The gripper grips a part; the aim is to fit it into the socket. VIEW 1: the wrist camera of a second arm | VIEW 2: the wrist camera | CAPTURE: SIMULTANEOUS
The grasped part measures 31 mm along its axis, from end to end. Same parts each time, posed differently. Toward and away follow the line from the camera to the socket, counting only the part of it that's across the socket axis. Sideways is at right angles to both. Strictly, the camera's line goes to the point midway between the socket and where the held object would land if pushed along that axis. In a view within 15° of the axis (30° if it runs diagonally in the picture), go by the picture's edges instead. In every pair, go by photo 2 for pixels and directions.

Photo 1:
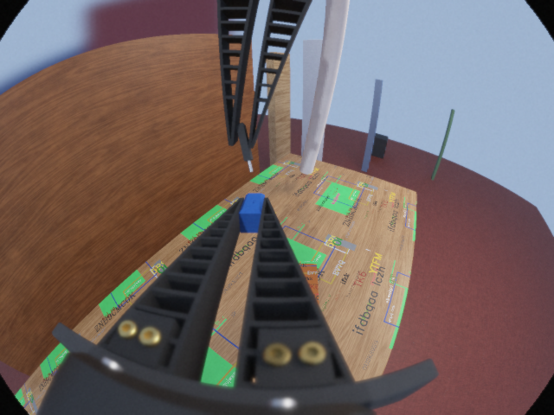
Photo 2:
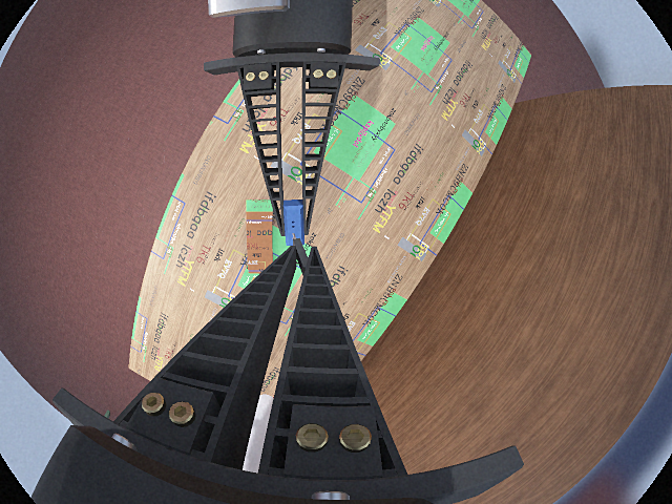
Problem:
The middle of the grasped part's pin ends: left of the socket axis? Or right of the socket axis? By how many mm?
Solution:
0.0 mm

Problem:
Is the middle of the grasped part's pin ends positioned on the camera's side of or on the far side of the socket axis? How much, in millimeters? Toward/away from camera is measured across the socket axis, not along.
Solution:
1.4 mm to the camera's side

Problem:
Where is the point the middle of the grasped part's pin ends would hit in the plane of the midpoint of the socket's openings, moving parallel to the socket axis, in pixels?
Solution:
[293, 222]

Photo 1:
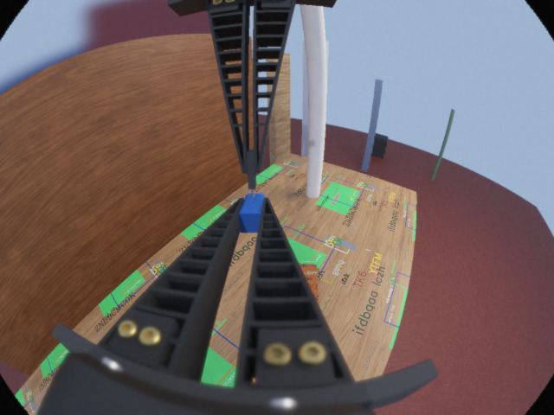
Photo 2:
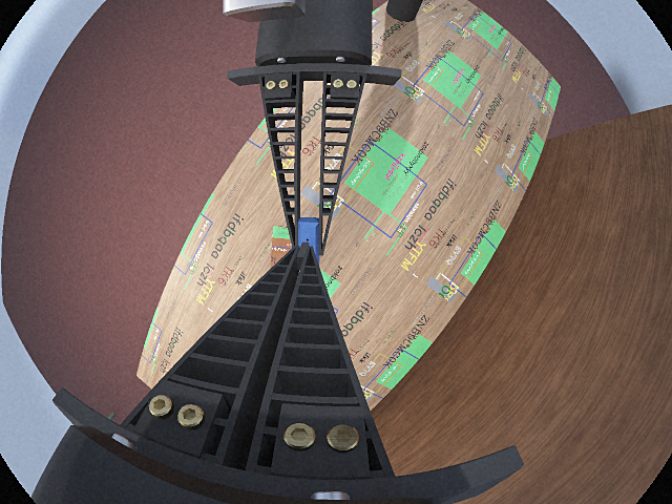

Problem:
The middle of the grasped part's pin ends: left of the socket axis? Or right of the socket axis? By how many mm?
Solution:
0.0 mm

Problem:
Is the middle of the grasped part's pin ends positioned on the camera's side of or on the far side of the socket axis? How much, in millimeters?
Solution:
0.0 mm

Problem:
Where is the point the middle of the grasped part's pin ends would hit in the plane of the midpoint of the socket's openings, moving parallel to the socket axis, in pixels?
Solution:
[307, 242]

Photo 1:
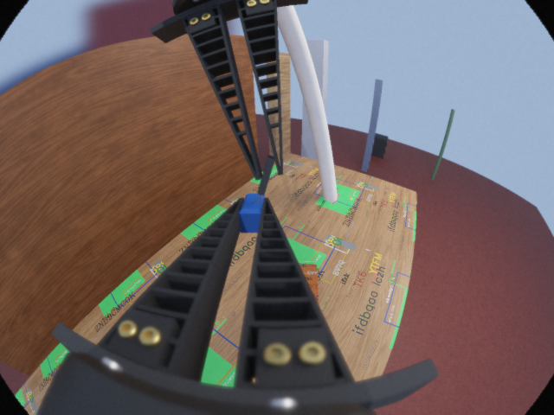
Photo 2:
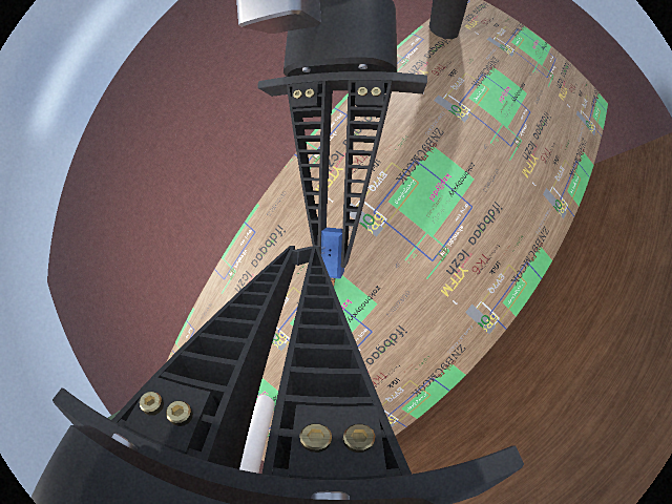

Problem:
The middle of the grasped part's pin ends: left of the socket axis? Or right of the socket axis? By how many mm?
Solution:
3.6 mm left

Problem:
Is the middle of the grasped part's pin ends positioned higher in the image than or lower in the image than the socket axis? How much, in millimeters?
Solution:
1.7 mm higher

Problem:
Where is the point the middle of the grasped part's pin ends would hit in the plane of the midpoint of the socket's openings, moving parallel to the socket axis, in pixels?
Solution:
[324, 250]

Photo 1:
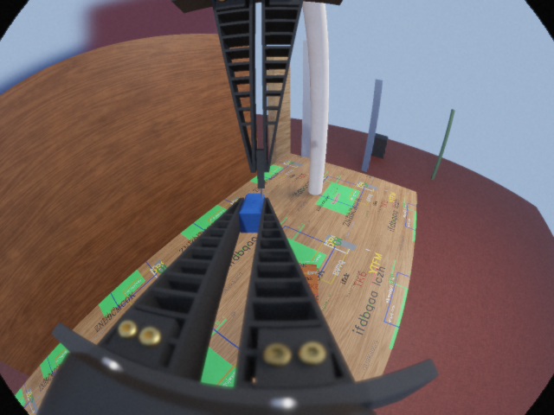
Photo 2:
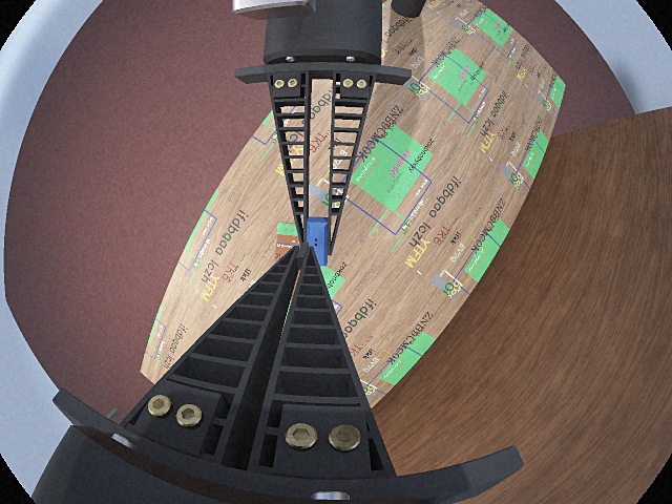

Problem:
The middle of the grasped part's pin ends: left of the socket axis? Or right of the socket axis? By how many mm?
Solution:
5.6 mm left

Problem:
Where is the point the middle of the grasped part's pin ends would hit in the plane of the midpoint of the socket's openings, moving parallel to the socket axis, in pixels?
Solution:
[307, 242]

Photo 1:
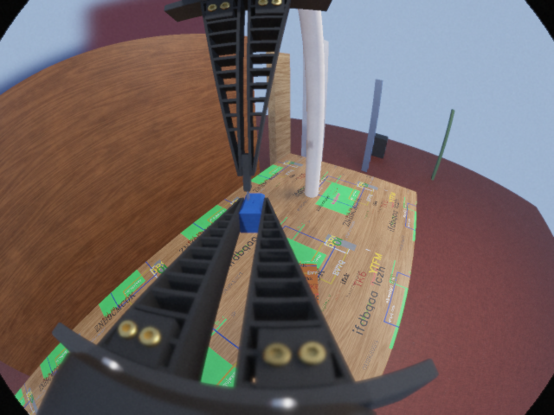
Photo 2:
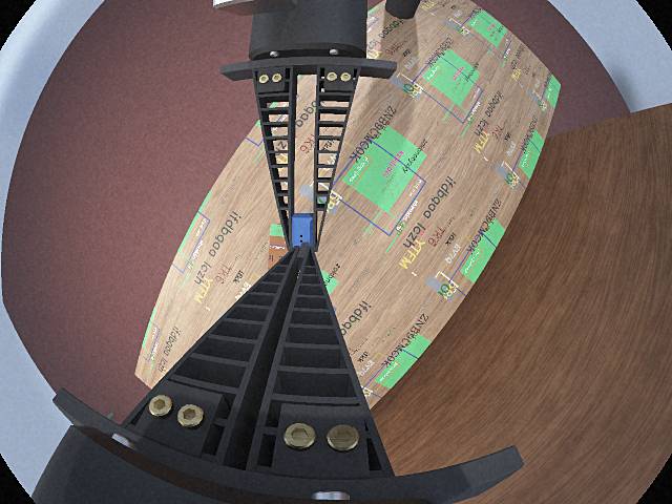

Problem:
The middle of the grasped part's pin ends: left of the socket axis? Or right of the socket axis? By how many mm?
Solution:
4.7 mm right

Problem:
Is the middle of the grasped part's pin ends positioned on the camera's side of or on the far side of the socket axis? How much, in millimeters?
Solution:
2.1 mm to the far side

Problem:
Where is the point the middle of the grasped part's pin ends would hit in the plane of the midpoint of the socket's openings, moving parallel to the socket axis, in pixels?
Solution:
[307, 243]
